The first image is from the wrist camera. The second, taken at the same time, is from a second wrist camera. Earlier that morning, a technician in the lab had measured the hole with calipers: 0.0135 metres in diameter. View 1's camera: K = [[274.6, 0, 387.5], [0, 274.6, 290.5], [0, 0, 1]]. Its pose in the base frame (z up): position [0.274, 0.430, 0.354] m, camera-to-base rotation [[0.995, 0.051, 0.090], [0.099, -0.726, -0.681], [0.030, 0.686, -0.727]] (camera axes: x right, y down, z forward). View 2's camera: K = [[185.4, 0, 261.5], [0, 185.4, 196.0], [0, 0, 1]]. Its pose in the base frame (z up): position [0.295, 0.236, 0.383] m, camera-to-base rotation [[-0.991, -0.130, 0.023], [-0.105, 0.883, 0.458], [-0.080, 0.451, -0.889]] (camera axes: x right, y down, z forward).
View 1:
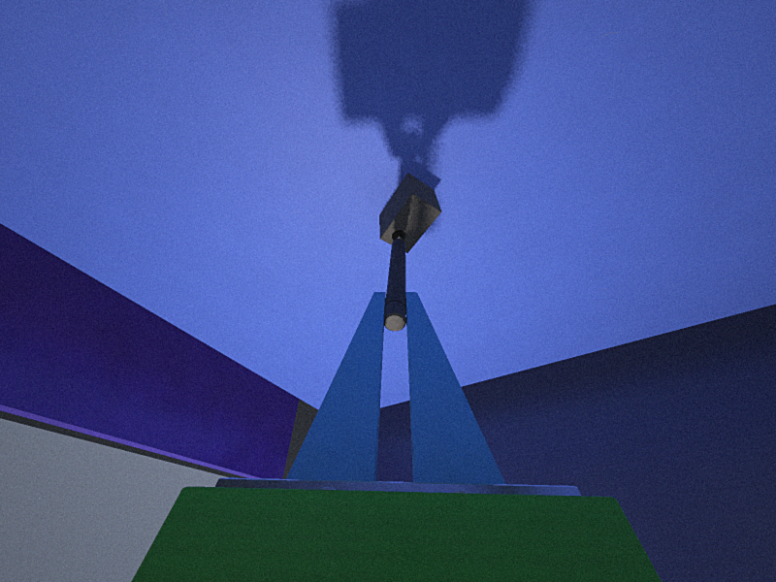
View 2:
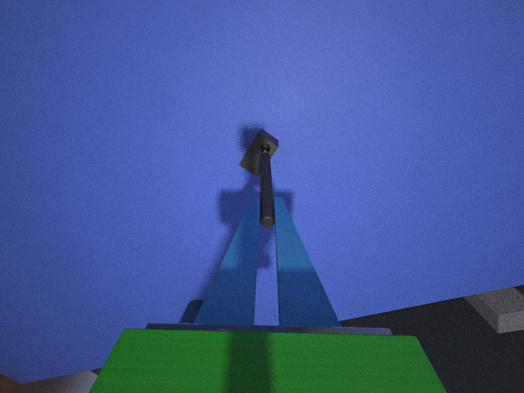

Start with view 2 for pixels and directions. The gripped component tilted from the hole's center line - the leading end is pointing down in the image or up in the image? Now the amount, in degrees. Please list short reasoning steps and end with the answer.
Leading end at (265, 149)
50 mm back along its center line: (265, 169)
If it were straight, that would be at (262, 160)
The difference has a component of 9.5 px down in the image
At about 0.88 px/mm, that's 9.5 / 0.88 = 10.8 mm
Its tail end leans asin(10.8 / 50) = 12° that way, so its leading end points up in the image
So: up, 12°
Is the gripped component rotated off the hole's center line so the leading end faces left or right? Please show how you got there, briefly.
Leading end at (265, 149)
50 mm back along its center line: (265, 169)
If it were straight, that would be at (262, 160)
The difference has a component of 3.6 px right
At about 0.91 px/mm, that's 3.6 / 0.91 = 4.0 mm
Its tail end leans asin(4.0 / 50) = 5° that way, so its leading end points left
So: left
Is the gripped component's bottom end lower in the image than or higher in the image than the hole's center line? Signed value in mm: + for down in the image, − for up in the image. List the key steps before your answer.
Leading end at (265, 149), hole at (265, 148)
Gap along the axis ≈ 2.9 mm
Pushed straight in, it lands at (265, 149)
Its miss has a component of 0.6 px down in the image
Scale that way ≈ 0.75 px/mm
Offset = 0.6 / 0.75 = 0.8 mm
So: 0.8
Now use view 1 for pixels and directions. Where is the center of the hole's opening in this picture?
(398, 236)
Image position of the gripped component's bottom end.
(399, 237)
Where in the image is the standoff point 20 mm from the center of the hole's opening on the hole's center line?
(400, 248)
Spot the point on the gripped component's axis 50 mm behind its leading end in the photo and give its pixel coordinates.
(397, 259)
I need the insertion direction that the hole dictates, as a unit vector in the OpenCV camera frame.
[-0.03, -0.69, 0.73]
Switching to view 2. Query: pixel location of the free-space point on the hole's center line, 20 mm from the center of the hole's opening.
(264, 152)
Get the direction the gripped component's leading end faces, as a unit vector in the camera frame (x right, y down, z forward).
[0.00, -0.63, 0.77]
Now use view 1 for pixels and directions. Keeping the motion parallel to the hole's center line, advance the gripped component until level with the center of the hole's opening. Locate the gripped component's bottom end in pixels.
(398, 235)
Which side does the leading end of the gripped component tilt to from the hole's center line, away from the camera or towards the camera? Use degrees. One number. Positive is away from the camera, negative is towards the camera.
13
